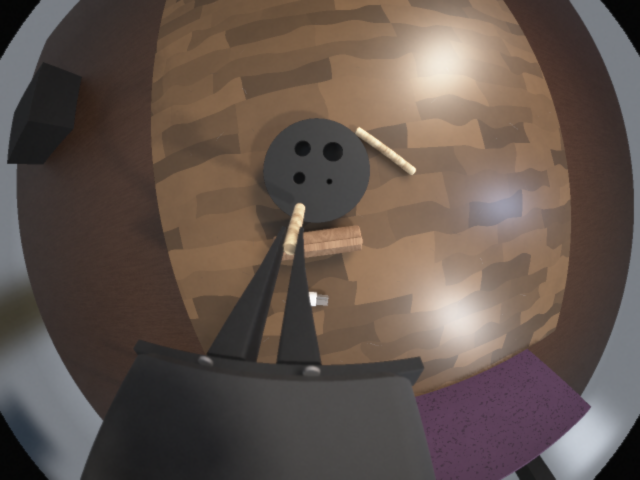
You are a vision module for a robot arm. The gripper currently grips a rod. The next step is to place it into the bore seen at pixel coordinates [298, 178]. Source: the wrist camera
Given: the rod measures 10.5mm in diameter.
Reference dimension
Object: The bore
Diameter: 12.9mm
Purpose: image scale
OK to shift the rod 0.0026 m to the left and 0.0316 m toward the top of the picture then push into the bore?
No. Tilt the rod's tail end 16 degrees toward the top of the picture, pivoting on its tip. Then make that move, and push it straight in.
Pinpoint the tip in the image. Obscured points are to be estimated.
(299, 208)
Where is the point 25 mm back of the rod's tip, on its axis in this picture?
(297, 216)
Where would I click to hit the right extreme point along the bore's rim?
(304, 177)
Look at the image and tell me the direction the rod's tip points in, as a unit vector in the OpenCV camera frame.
[-0.01, -0.43, 0.90]
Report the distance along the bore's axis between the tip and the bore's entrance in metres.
Can't tell exactly from nearly end-on: about 0.0000 to 0.0220 m. A look from the side would settle it.
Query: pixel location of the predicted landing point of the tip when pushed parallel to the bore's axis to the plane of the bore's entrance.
(301, 207)
